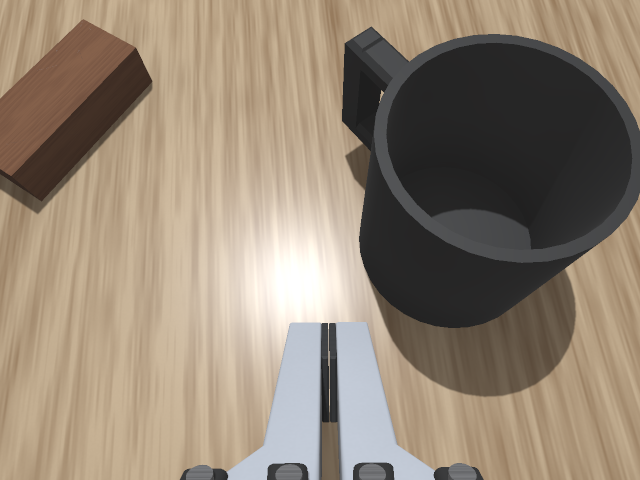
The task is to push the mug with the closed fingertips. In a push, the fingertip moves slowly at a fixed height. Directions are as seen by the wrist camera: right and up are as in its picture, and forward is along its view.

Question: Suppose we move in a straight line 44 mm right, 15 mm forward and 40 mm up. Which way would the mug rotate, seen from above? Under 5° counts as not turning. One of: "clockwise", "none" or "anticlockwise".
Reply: anticlockwise
